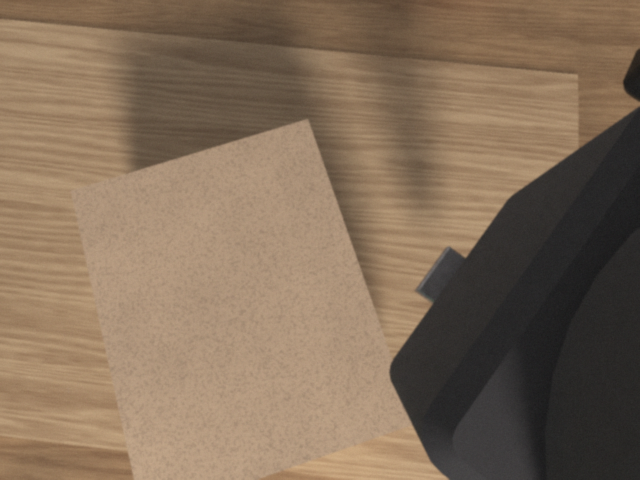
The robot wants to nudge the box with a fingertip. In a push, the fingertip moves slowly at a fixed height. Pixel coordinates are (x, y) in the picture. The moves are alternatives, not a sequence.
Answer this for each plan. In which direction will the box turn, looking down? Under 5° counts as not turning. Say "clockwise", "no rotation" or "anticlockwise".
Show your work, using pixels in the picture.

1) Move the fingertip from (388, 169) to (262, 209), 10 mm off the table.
Center of mass: (247, 308)
Looking along the push, its line passes 61 mm right of the center of mass.
Pushing on the right turns it counterclockwise.
Answer: anticlockwise

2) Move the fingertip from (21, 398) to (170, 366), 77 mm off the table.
Center of mass: (247, 308)
Looking along the push, its line passes 22 mm right of the center of mass.
Pushing on the right turns it counterclockwise.
Answer: anticlockwise

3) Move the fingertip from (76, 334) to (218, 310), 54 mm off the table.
Center of mass: (247, 308)
The line of the push goes through the center of mass.
That leaves almost no lever to turn it.
Answer: no rotation
